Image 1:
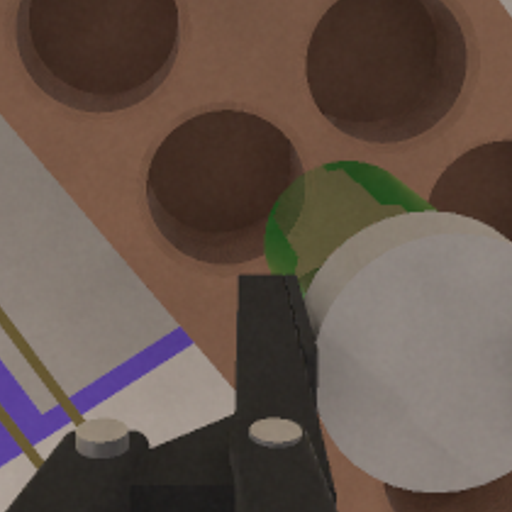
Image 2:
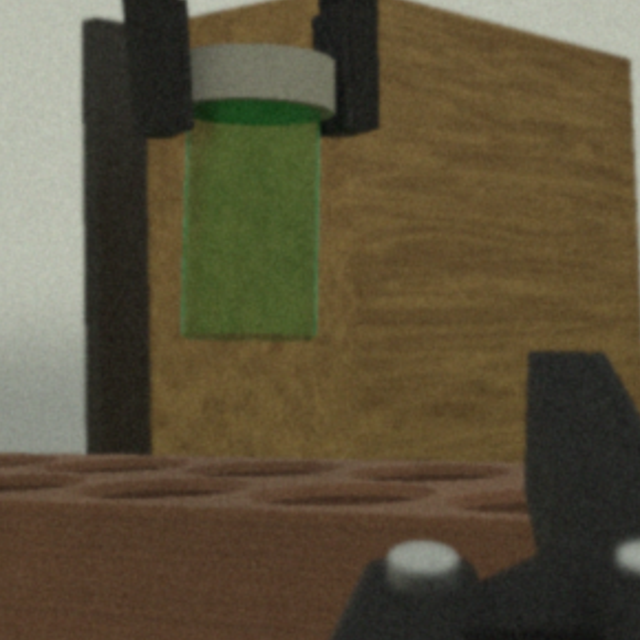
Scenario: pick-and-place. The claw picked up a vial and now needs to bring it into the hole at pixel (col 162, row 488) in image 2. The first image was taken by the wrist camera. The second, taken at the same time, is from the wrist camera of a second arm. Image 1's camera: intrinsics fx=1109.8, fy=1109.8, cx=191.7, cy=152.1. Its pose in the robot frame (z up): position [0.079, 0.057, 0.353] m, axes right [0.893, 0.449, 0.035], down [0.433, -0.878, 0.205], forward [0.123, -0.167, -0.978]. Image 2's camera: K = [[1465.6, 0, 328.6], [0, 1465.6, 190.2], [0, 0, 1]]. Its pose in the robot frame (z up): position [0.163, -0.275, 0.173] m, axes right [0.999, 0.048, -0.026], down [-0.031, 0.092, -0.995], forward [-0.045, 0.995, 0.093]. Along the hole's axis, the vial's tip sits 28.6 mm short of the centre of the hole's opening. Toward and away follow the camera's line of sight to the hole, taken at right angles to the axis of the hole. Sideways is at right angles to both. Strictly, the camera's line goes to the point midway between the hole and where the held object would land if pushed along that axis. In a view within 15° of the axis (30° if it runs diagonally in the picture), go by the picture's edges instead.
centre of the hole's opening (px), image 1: (226, 190)
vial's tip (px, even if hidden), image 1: (343, 238)
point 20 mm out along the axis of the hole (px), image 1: (234, 217)
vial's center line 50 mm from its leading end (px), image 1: (429, 343)
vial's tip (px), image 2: (248, 339)
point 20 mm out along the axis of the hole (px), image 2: (161, 386)
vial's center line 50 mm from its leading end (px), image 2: (254, 97)
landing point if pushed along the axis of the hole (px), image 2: (251, 482)
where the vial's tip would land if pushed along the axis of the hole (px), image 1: (318, 197)
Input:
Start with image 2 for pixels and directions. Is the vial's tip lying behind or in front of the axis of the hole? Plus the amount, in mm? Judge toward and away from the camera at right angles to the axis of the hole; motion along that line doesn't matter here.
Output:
behind, 4.5 mm
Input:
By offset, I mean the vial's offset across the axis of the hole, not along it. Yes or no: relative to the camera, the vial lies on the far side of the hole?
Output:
Yes
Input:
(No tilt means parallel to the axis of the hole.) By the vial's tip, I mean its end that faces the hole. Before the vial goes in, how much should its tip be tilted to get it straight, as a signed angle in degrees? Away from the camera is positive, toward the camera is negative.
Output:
+1.6°
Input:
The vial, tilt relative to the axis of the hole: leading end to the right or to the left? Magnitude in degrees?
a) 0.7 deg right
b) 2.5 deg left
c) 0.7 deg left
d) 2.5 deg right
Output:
b
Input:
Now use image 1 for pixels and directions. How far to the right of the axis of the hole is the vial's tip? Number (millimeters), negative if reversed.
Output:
16.0
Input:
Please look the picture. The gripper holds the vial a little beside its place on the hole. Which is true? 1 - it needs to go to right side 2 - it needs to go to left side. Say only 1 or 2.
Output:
2
